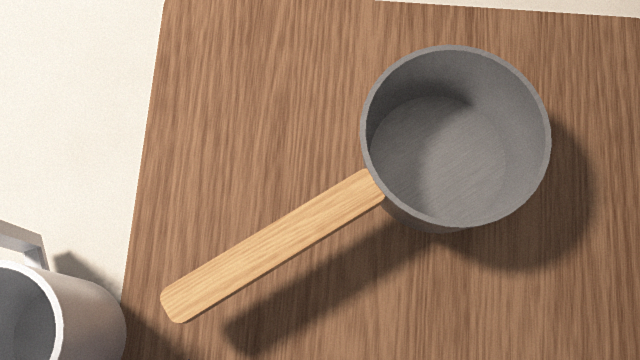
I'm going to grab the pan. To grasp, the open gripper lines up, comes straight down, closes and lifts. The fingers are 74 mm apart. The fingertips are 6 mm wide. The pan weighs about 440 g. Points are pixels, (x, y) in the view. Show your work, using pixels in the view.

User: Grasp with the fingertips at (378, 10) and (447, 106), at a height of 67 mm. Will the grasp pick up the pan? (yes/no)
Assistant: Way in: clear.
Between the pads: nothing. They close 3 mm short of it.
Answer: no
